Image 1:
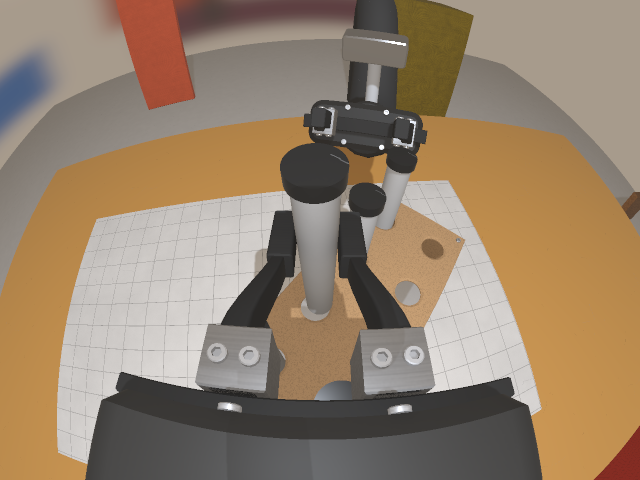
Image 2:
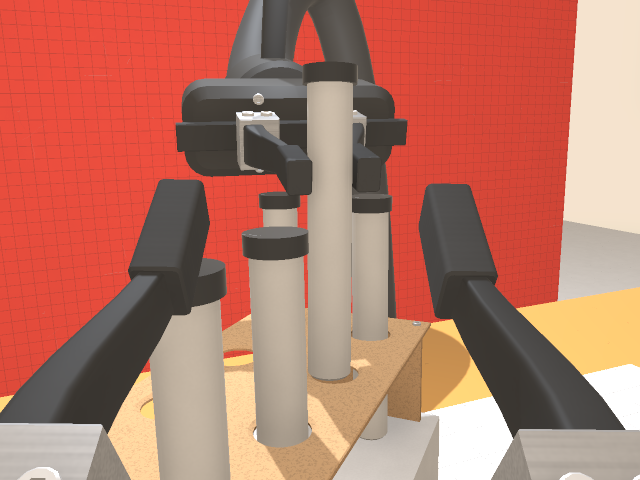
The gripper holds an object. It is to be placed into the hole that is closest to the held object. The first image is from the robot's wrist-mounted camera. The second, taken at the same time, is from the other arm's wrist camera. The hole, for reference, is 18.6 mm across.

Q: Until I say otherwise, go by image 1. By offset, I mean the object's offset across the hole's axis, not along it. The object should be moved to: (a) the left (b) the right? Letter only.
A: a

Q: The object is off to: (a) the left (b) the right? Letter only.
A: b

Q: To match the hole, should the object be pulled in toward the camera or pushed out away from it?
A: Pulled in

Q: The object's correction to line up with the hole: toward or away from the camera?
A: Toward

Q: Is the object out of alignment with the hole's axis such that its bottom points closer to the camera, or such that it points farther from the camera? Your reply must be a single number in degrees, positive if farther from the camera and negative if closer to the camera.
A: +2

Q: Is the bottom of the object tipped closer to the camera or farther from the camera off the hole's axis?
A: farther
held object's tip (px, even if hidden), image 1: [319, 302]
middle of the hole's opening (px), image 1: [315, 306]
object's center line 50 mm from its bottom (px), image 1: [318, 267]
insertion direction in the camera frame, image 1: [-0.02, 0.57, 0.82]
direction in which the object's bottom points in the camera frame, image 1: [0.01, 0.54, 0.84]
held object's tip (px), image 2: [329, 373]
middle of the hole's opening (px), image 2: [334, 371]
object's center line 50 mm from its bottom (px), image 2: [329, 244]
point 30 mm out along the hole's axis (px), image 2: [333, 296]
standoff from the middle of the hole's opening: 0.5 mm
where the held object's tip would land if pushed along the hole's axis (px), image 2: [329, 374]
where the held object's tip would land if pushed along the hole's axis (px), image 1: [319, 303]
